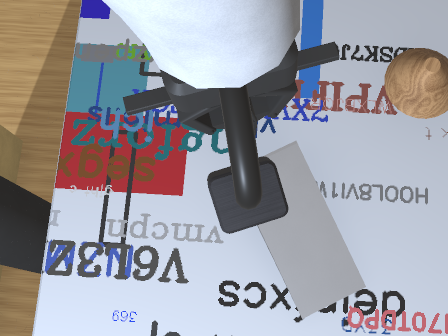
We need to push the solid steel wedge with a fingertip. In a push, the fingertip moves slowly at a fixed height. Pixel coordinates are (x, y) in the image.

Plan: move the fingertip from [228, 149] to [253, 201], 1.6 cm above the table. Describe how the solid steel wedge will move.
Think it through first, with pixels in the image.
In the image, it goes mostly down.
The center of mass is at [289, 211].
The push's line passes left of the center of mass.
Pushing down, left of the center of mass, turns it counterclockwise.
Answer: It slides, and turns counterclockwise by about 15° (seen from above).
